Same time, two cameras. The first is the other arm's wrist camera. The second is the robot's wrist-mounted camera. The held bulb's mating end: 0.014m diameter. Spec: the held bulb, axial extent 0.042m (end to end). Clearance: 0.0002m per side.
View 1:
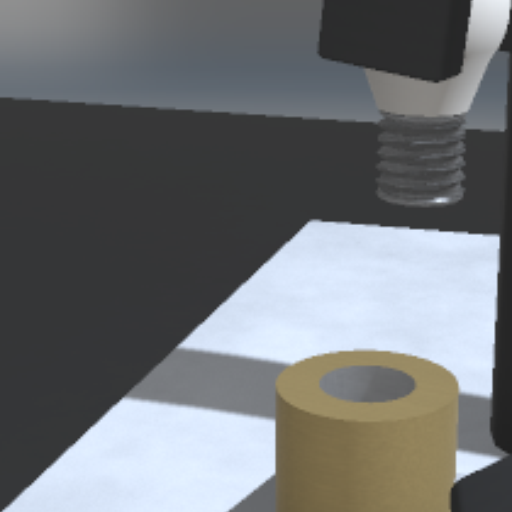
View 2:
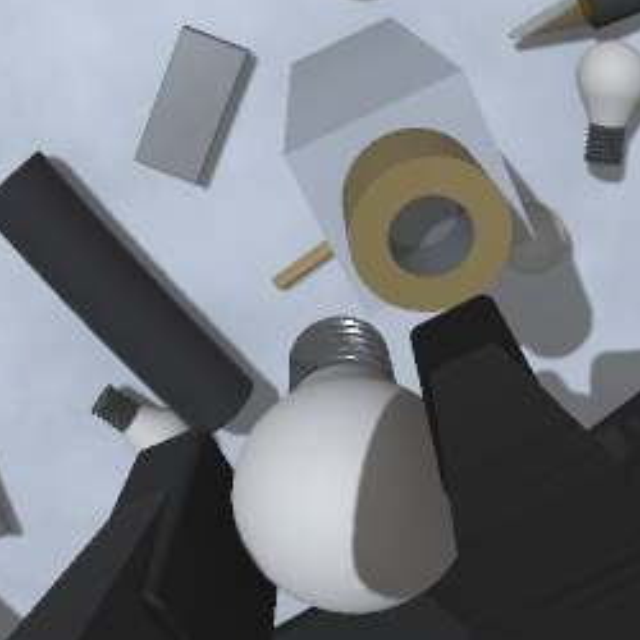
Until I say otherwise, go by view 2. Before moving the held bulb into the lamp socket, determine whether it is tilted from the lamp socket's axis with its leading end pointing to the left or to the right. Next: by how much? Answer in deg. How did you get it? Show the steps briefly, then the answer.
Leading end at (339, 358)
30 mm back along its center line: (353, 496)
If it were straight, that would be at (353, 496)
The difference has a component of 0.0 px to the left
At about 9.56 px/mm, that's 0.0 / 9.56 = 0.0 mm
Its rear end leans asin(0.0 / 30) = 0° that way
Answer: 0°

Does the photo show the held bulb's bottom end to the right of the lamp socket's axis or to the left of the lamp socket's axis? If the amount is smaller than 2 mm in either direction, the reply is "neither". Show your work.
Leading end at (339, 358), lamp socket at (431, 237)
Gap along the axis ≈ 24.6 mm
Pushed straight in, it lands at (332, 286)
Its miss has a component of 108.7 px to the left
Scale that way ≈ 6.1 px/mm
Offset = 108.7 / 6.1 = 17.8 mm
Answer: left

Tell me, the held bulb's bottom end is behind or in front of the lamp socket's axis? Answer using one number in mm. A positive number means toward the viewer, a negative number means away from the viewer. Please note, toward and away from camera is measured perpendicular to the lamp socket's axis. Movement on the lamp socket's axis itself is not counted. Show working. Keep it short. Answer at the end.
View 2: leading end at (339, 358), lamp socket at (431, 237)
View 1: leading end at (419, 196), lamp socket at (367, 383)
Let g be the gap along the axis, d the offset away from view 2's camera, and s the offset to the right in view 2
s ≈ -17.8 mm
In view 2 it looks 10.1 mm out along the axis: 0.38 g + 0.91 d + 0.17 s = 10.1
In view 1 it looks 29.1 mm out along the axis: 0.92 g + 0.23 d - 0.31 s = 29.1
Solving: g = 24.6 mm, d = 4.2 mm
Answer: -4.2

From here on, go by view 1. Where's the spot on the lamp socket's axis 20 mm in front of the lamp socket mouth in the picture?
(370, 254)

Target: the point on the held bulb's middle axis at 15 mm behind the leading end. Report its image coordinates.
(423, 101)

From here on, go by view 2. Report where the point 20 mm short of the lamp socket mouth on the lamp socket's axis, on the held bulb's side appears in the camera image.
(453, 286)

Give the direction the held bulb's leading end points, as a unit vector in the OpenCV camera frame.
[-0.07, -0.28, 0.96]

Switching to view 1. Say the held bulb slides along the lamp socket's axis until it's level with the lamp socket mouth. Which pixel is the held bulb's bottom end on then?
(415, 344)
